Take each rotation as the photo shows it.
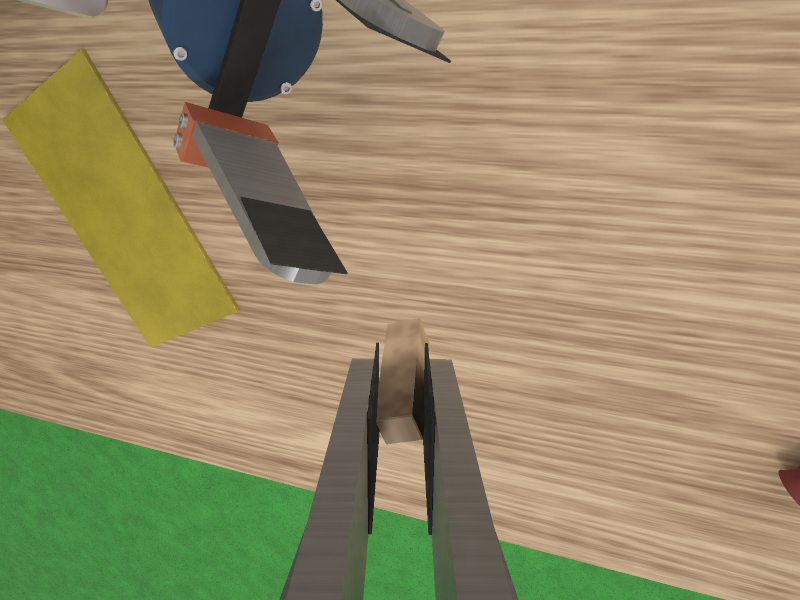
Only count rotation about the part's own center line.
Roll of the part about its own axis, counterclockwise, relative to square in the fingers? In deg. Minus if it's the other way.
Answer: +18

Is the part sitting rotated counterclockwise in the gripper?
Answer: Yes
